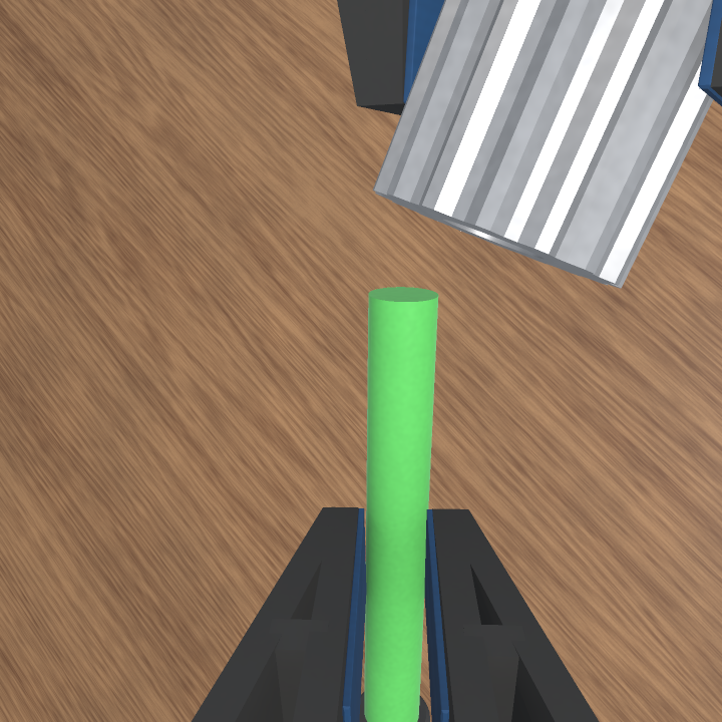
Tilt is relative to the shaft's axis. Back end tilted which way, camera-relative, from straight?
Away from the camera.
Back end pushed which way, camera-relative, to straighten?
Toward the camera.
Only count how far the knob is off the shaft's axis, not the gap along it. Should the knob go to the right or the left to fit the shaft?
It should go to the left.
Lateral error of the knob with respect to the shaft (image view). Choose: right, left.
Right
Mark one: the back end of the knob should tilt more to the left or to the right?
left
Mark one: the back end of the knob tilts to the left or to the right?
right
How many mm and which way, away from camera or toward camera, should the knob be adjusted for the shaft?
21 mm away from the camera.
